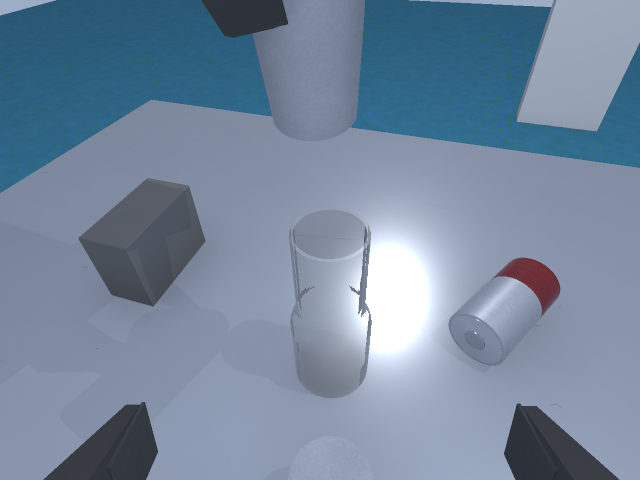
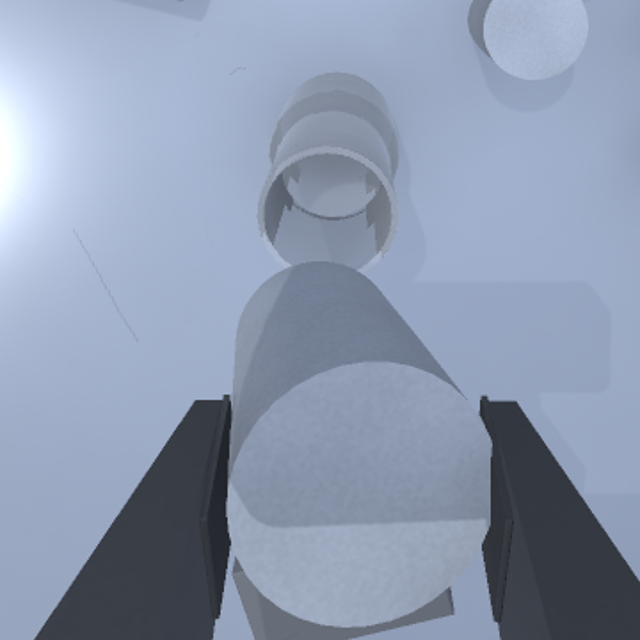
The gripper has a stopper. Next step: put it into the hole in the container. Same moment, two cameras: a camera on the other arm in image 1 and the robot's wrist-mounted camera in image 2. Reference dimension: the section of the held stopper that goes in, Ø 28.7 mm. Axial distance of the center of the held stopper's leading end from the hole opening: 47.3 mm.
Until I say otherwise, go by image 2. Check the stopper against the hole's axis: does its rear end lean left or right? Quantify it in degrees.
right, 10°

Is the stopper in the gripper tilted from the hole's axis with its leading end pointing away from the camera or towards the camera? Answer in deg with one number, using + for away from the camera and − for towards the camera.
6

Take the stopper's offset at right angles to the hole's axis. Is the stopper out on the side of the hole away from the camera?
Yes
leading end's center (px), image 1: (314, 113)
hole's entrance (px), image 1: (329, 232)
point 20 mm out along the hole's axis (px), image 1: (329, 190)
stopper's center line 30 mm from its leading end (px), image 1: (306, 14)
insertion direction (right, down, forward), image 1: [0.03, 0.74, 0.67]
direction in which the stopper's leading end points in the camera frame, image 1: [0.06, 0.59, 0.80]
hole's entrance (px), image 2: (327, 215)
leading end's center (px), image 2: (316, 339)
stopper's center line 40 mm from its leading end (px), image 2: (361, 482)
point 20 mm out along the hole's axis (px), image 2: (324, 247)
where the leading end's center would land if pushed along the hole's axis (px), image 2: (326, 238)
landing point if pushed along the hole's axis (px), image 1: (318, 227)

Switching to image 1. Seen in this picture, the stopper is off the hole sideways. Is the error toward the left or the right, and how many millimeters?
Toward the left, 4.3 mm
